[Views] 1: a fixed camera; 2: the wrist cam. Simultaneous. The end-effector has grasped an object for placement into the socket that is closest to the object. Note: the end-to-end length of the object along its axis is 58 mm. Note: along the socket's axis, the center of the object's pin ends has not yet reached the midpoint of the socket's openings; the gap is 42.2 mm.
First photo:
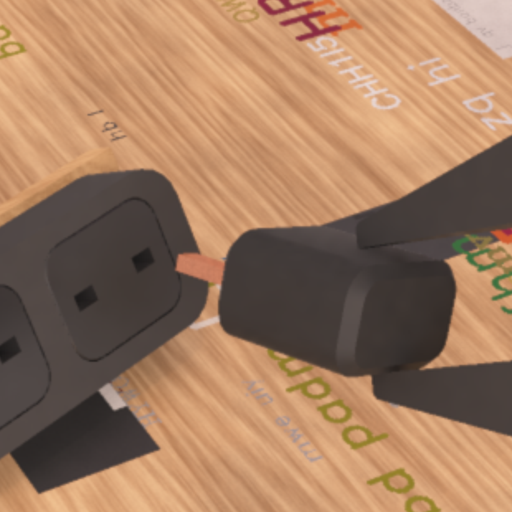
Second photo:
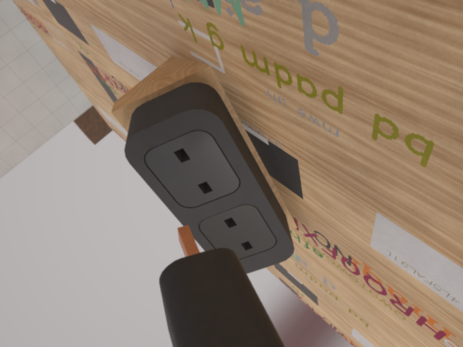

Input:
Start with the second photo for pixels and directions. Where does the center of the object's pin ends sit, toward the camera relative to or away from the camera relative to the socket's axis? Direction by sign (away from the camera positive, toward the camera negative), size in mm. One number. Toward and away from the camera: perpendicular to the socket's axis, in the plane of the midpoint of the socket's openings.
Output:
3.5
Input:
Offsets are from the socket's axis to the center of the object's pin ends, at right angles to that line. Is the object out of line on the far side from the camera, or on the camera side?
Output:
On the far side from the camera, 3.5 mm.
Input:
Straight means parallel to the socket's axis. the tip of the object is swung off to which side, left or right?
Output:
left
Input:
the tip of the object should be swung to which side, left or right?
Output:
right
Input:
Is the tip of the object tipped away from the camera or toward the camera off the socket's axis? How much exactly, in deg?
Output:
away, 7°
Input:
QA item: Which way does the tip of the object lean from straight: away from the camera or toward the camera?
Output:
The tip leans 7° away from the camera.
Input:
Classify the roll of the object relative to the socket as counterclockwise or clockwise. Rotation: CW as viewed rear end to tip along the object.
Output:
clockwise
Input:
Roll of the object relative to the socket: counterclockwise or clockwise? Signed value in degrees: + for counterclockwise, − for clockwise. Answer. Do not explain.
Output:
-25
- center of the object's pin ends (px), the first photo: (214, 259)
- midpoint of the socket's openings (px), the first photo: (114, 278)
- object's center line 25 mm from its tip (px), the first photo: (294, 285)
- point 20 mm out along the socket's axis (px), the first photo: (165, 276)
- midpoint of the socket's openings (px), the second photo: (194, 172)
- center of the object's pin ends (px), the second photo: (185, 253)
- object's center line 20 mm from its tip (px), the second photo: (201, 294)
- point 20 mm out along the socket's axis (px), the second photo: (194, 204)
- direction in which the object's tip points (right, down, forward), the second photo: [-0.36, -0.53, 0.77]
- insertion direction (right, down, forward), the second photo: [-0.08, -0.66, 0.75]
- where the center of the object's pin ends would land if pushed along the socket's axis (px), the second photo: (186, 178)
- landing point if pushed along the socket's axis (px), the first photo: (104, 264)
